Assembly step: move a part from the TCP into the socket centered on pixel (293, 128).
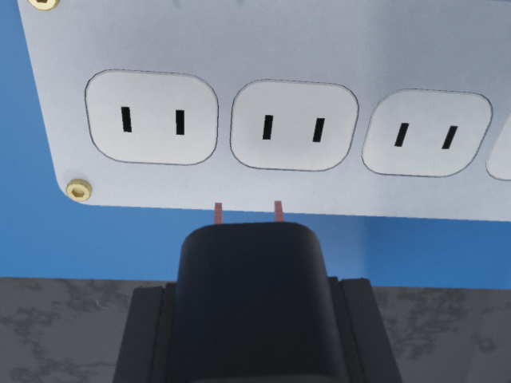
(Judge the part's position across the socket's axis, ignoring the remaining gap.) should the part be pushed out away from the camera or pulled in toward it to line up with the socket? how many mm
pulled in toward the camera, 7 mm
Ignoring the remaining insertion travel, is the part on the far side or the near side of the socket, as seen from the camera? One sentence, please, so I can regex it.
It is on the far side.
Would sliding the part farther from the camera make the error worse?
Yes
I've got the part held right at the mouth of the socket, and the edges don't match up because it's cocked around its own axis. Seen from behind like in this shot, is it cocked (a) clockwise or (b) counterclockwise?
b
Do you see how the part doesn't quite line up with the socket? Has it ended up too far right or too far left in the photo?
It's ended up too far left.
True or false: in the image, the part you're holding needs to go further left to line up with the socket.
False
